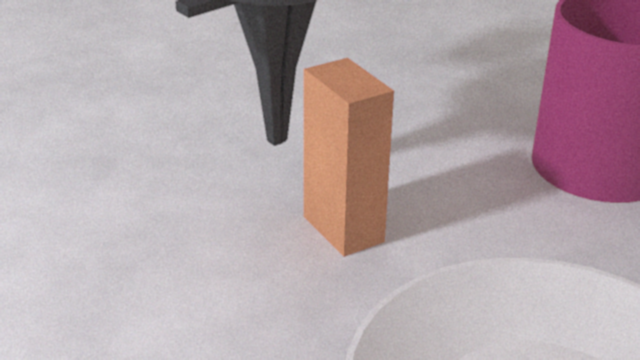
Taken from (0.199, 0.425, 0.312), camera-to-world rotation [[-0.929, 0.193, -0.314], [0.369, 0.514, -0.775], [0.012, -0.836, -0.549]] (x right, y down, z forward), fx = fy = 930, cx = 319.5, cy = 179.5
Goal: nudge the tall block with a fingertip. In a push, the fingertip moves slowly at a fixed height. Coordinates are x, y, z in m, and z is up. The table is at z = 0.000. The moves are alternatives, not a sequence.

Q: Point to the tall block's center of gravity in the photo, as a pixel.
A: (345, 158)

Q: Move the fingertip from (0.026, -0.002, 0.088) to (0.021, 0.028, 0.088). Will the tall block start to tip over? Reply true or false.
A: true

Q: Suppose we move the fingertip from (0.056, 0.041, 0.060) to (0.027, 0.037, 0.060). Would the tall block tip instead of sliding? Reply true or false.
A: true
